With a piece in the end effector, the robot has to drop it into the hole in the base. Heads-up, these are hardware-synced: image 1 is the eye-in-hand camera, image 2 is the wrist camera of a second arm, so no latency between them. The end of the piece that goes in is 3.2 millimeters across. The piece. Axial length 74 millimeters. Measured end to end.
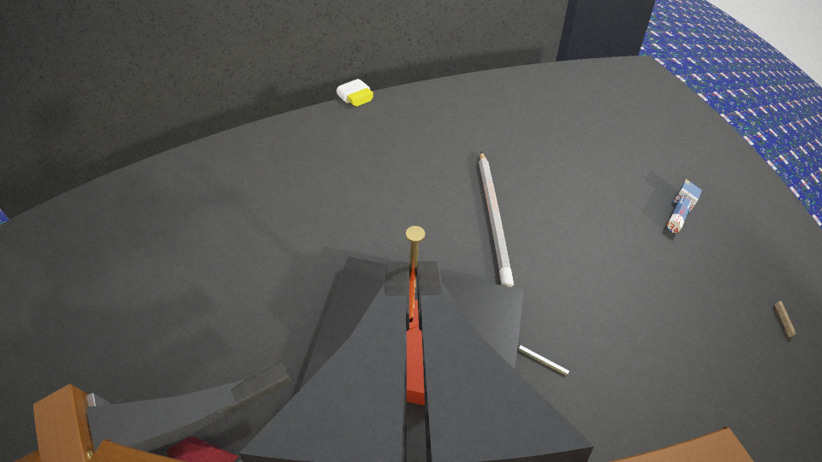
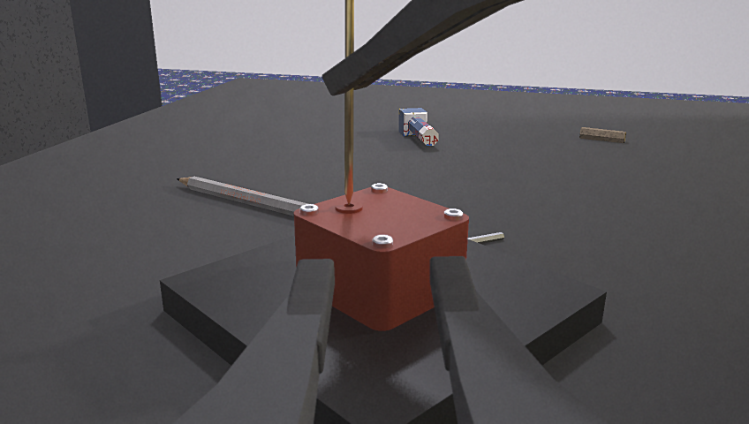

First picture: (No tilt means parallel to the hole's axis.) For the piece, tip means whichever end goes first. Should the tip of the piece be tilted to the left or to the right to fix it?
The tip should be tilted to the right.

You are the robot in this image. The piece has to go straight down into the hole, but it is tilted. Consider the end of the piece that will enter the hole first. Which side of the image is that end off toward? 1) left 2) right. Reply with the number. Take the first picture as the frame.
1

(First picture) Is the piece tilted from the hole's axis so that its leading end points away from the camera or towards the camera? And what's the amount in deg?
Towards, 0.9 degrees

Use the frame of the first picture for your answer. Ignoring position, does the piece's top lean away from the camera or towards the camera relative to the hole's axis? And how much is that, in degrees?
Away, 0.9 degrees

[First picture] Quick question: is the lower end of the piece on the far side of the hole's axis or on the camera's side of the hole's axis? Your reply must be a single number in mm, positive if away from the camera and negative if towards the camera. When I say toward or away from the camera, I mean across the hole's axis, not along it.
+0.1
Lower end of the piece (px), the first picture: [409, 318]
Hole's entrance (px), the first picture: [409, 319]
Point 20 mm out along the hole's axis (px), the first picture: [408, 302]
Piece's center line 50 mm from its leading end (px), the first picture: [413, 268]
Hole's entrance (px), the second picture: [348, 205]
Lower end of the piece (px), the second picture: [348, 204]
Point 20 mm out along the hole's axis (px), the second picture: [348, 153]
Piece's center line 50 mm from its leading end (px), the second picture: [349, 68]
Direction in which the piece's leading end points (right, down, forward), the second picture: [-0.02, 0.95, 0.32]
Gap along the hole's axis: 0.2 mm
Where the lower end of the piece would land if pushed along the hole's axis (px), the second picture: [348, 205]
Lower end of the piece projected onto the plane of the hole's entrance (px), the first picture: [409, 319]

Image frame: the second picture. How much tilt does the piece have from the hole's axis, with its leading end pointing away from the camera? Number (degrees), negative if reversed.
-2.7

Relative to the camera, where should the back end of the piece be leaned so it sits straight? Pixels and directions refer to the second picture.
Toward the camera
